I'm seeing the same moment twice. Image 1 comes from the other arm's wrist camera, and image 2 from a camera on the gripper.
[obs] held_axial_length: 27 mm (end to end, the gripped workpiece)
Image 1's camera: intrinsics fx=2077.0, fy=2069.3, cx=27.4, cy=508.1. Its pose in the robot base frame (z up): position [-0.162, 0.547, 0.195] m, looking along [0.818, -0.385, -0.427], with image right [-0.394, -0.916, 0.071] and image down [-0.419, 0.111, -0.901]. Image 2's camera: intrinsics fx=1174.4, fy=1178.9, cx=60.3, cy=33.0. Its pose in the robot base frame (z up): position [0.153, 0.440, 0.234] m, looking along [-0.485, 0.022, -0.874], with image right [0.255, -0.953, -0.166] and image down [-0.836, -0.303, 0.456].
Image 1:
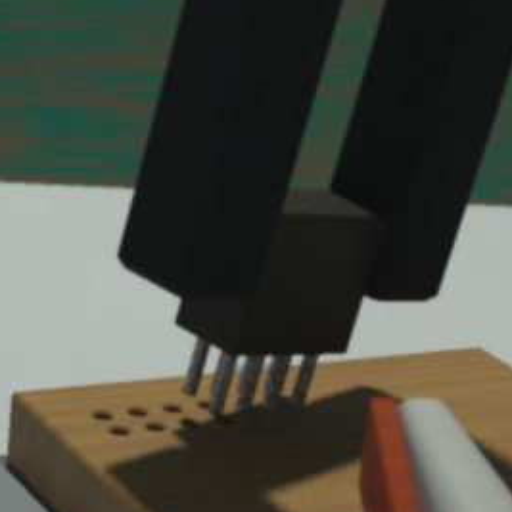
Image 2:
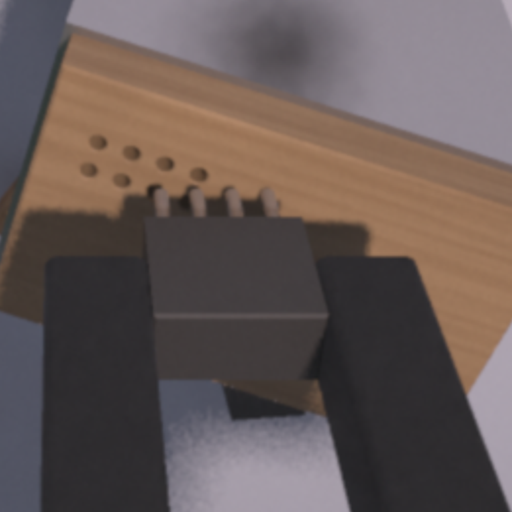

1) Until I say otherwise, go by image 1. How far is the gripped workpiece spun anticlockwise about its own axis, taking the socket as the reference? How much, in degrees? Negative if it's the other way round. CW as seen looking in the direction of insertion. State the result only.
15

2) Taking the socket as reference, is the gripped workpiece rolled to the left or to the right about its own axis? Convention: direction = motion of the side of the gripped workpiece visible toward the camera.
Right

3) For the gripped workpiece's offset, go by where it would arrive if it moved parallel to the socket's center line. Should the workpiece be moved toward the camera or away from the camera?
toward the camera
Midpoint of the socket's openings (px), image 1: [164, 417]
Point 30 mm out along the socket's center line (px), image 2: [117, 311]
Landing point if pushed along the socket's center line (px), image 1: [241, 411]
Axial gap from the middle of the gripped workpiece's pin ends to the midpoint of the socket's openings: 1.7 mm
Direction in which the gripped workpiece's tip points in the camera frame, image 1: [-0.23, 0.90, 0.36]

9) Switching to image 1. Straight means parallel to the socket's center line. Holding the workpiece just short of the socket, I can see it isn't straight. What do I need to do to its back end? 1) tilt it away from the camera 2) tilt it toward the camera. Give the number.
2

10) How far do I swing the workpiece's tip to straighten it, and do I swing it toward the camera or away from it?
5°, away from the camera
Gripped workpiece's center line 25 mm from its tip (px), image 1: [296, 218]
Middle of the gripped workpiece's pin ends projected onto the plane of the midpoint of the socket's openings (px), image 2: [213, 201]

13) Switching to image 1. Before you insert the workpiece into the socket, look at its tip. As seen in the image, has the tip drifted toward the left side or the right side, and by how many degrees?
The left side, 9 degrees
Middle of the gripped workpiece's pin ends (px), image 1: [243, 399]
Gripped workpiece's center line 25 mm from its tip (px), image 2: [235, 335]
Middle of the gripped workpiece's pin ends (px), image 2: [213, 208]
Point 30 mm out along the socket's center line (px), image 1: [188, 194]
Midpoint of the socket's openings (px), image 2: [142, 173]

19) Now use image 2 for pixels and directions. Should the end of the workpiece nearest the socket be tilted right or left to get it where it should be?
right

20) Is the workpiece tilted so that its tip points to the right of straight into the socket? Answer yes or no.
no
